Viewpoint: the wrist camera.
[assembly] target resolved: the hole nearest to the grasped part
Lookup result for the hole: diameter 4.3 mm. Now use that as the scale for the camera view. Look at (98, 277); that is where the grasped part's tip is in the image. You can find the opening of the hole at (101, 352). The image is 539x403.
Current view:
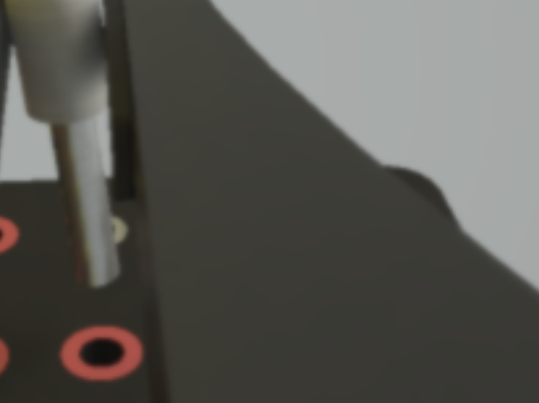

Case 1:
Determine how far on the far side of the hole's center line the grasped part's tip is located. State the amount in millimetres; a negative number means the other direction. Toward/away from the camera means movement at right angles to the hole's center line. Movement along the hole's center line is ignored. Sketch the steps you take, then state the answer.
Tip at (98, 277), hole at (101, 352)
Gap along the axis ≈ 7.7 mm
Pushed straight in, it lands at (101, 345)
Its miss has a component of 7.5 px to the far side
Scale that way ≈ 7.12 px/mm
Offset = 7.5 / 7.12 = 1.1 mm
Answer: 1.1
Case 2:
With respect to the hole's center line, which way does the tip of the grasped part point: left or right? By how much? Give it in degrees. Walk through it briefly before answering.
Tip at (98, 277)
20 mm back along its center line: (65, 81)
If it were straight, that would be at (89, 79)
The difference has a component of 23.9 px left
At about 12.16 px/mm, that's 23.9 / 12.16 = 2.0 mm
Its rear end leans asin(2.0 / 20) = 6° that way, so its tip points right
Answer: 6 deg right
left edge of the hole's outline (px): (78, 354)
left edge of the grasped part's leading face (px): (82, 279)
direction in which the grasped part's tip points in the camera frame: [0.13, 0.89, 0.44]
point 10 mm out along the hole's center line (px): (97, 263)
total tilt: 6 deg
